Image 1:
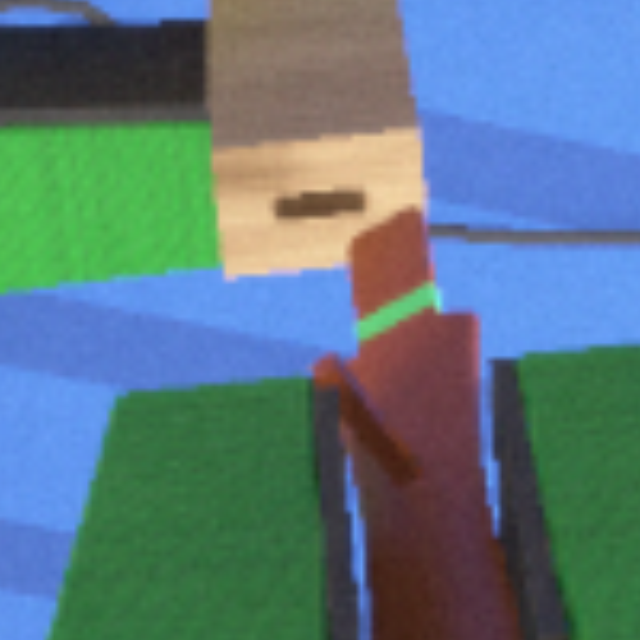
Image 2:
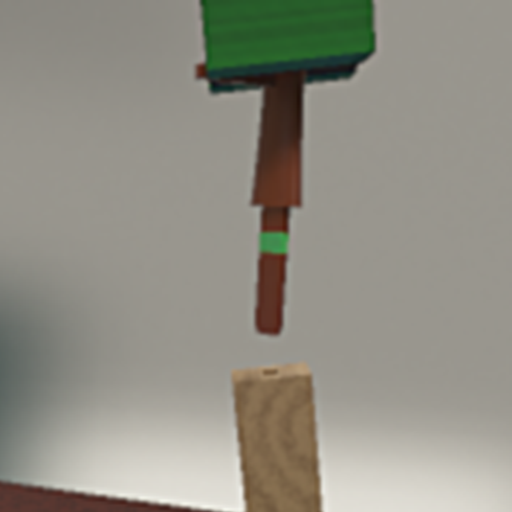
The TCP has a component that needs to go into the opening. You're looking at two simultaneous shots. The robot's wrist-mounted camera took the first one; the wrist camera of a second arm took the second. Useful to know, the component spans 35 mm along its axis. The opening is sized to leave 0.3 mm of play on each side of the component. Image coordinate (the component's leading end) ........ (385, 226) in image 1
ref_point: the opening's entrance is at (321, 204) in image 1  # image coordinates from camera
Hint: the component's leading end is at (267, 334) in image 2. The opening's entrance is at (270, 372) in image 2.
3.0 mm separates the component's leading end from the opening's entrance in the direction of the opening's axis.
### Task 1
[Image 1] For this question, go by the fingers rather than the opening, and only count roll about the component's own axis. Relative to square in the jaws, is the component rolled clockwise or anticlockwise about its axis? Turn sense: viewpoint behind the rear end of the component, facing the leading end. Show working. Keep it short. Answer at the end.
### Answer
Across its leading end, its midline runs from (355, 242) to (415, 209)
Square in the fingers, that would run from (351, 229) to (419, 222)
So it's rolled about 27° anticlockwise
Answer: anticlockwise

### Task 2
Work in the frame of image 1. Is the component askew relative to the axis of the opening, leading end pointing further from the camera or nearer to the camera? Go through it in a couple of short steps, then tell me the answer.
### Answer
Leading end at (385, 226)
30 mm back along its center line: (439, 620)
If it were straight, that would be at (423, 527)
The difference has a component of 98.1 px further from the camera
At about 20.66 px/mm, that's 98.1 / 20.66 = 4.7 mm
Its rear end leans asin(4.7 / 30) = 9° that way, so its leading end points nearer to the camera
Answer: nearer

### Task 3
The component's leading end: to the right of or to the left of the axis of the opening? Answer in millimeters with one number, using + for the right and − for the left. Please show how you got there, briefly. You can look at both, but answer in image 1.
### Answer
Leading end at (385, 226), opening at (321, 204)
Gap along the axis ≈ 3.0 mm
Pushed straight in, it lands at (382, 201)
Its miss has a component of 61.2 px to the right
Scale that way ≈ 20.02 px/mm
Offset = 61.2 / 20.02 = 3.1 mm
Answer: +3.1

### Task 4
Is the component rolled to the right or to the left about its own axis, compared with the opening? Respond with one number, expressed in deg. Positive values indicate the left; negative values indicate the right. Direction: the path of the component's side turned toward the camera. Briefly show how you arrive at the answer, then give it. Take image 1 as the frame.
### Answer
Across its leading end, its midline runs from (355, 242) to (415, 209)
Matched to the opening, that would run from (351, 229) to (419, 222)
So it's rolled about 27° to the left
Answer: +27
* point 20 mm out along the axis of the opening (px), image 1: (336, 387)
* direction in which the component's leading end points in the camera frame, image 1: [-0.03, -0.65, 0.76]
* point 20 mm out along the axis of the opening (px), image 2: (248, 132)
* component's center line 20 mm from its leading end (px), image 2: (282, 96)
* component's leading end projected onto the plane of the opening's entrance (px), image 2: (270, 368)

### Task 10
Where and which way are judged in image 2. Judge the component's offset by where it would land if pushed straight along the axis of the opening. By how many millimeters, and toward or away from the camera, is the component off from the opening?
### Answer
3.1 mm away from the camera.

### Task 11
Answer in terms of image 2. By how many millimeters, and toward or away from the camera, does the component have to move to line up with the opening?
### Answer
3.1 mm toward the camera.
